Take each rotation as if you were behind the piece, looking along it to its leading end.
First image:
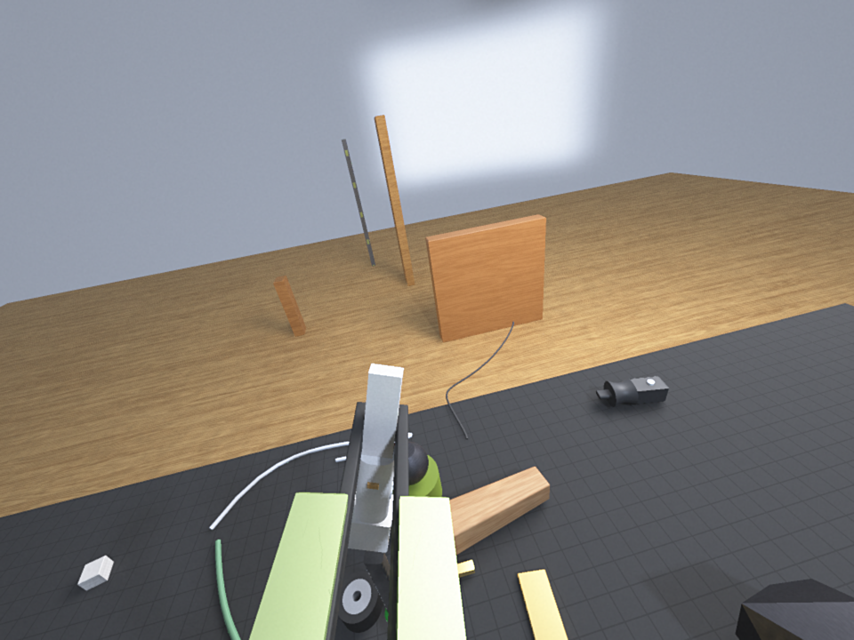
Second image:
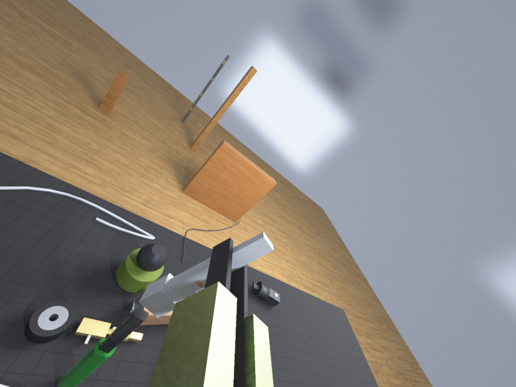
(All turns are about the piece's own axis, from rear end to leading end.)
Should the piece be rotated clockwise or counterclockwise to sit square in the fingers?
Counterclockwise
